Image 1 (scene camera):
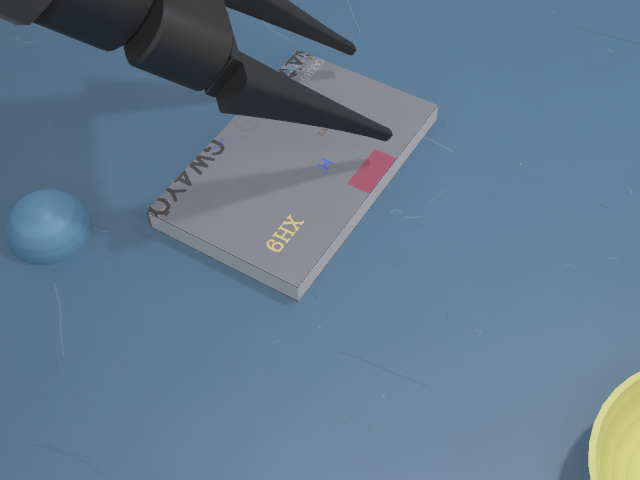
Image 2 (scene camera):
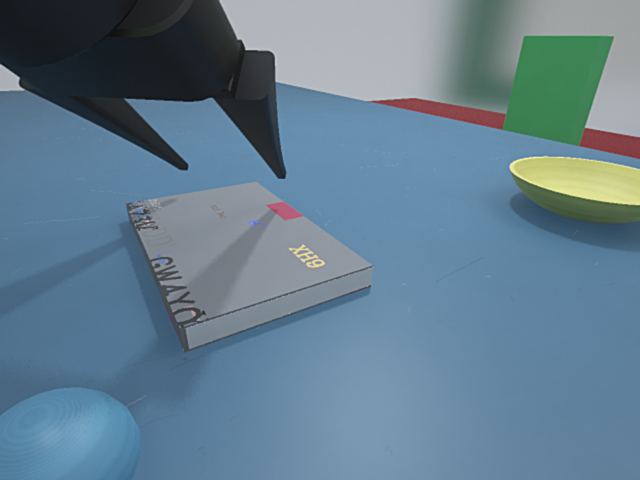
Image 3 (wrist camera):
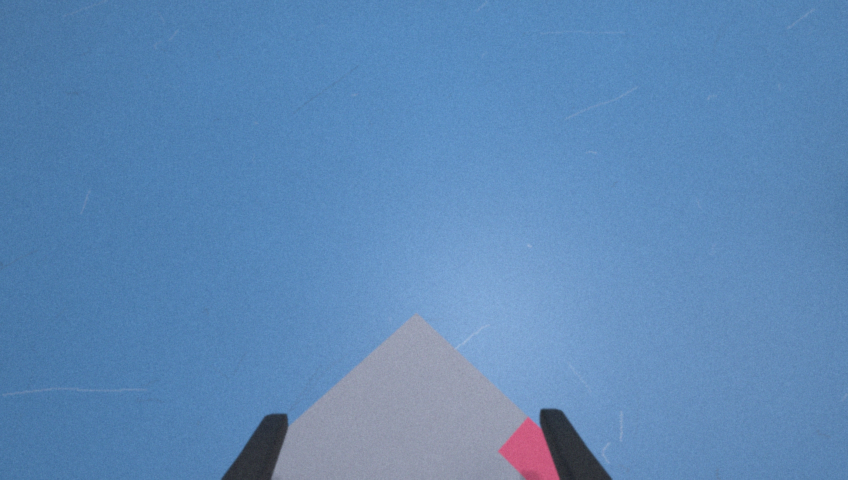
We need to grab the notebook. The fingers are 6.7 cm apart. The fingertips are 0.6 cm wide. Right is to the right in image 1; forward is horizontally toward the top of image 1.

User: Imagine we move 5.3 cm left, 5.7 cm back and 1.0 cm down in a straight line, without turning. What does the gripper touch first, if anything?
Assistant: Nothing
